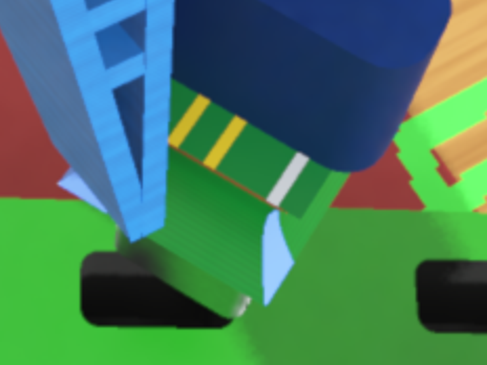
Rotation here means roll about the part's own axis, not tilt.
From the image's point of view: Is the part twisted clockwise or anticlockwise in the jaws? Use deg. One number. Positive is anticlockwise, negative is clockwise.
26.8
